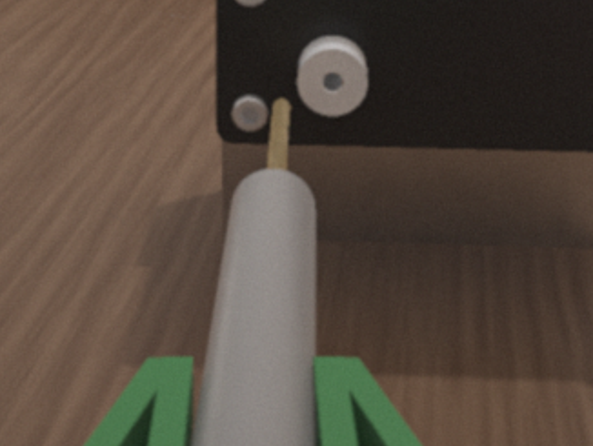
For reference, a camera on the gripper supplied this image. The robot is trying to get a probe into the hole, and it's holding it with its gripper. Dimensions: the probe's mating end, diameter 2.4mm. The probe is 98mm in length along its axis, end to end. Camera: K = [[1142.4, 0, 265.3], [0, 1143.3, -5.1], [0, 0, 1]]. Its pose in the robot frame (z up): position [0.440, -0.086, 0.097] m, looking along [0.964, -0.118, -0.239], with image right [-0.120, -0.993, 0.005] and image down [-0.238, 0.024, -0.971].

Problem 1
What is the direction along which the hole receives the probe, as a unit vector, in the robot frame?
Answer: [0.98, -0.17, 0.00]

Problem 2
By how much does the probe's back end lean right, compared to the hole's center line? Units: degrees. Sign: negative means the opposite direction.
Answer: 0.7

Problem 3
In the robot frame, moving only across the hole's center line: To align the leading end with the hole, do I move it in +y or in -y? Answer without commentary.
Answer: -y

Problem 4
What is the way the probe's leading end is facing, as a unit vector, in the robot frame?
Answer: [0.99, -0.16, 0.00]

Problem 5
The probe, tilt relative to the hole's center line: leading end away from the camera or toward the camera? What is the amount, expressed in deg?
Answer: Away, 0.1°

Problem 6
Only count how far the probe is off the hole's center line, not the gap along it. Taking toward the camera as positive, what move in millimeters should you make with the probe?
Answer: 1.9 mm

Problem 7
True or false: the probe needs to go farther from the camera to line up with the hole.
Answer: False

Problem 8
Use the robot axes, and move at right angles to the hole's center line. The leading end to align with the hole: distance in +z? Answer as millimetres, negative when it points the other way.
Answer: 1.6
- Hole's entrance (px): [332, 82]
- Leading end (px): [282, 99]
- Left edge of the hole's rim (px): [322, 81]
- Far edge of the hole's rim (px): [331, 91]
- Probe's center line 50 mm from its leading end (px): [269, 253]
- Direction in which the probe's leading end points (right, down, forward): [0.04, -0.24, 0.97]
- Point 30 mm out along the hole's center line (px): [333, 157]
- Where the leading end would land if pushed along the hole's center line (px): [283, 91]
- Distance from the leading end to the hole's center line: 7.6 mm
